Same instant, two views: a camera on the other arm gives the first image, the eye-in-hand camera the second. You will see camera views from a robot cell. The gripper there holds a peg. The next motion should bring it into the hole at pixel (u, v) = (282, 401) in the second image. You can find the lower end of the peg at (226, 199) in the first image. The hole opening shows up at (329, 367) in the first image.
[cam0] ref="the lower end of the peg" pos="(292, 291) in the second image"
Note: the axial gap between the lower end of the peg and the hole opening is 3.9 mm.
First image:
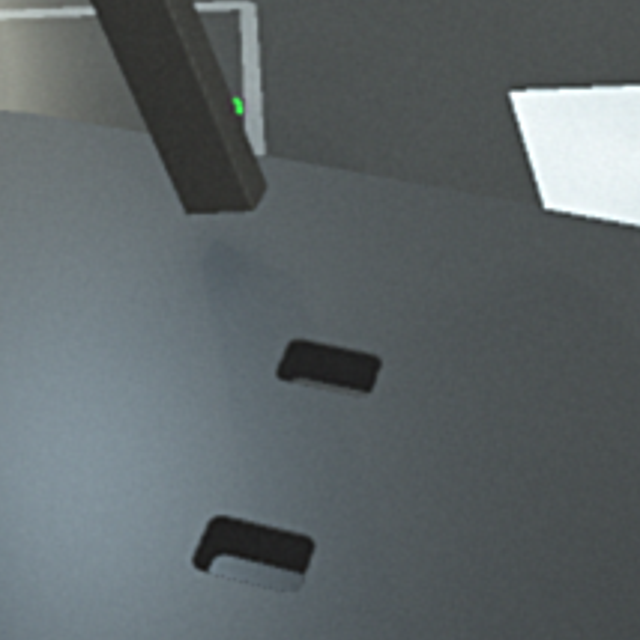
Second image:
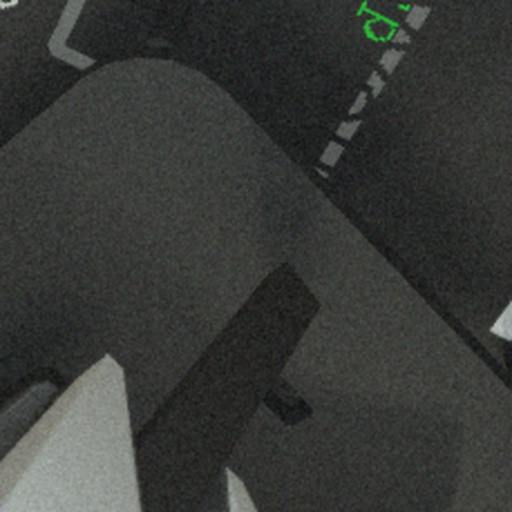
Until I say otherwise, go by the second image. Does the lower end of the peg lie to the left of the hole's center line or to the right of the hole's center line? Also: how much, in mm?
0.8 mm right

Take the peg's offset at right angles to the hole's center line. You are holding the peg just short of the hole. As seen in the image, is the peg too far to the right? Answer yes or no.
Yes

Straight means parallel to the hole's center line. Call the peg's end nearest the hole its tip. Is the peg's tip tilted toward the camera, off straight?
No.

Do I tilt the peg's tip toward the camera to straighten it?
Yes.

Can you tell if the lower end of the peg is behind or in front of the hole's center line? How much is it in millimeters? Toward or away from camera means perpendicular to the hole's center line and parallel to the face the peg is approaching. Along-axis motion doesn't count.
22.8 mm in front

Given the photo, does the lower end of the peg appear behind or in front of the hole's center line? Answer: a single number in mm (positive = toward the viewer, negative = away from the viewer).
+22.8

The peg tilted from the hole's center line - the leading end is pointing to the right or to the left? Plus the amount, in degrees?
12° right

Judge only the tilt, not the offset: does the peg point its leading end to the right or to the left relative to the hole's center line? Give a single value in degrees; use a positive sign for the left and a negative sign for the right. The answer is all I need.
-12
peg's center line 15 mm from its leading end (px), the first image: (176, 81)
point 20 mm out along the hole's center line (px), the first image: (328, 208)
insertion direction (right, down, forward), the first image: [-0.01, 0.78, 0.63]
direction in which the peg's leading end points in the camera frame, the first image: [0.27, 0.79, 0.54]
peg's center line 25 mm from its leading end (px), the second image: (250, 351)
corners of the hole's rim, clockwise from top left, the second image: (250, 390), (276, 373), (315, 412), (288, 429)
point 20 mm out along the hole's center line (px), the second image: (278, 488)
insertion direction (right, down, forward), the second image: [0.16, -0.34, 0.93]
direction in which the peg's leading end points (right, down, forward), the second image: [0.36, -0.11, 0.93]
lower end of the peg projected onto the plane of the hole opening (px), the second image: (293, 277)
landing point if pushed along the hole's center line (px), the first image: (228, 227)

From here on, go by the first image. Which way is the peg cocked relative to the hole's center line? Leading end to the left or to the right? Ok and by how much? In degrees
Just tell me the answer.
16° right

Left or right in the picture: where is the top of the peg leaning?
Left

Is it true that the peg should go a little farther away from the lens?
No
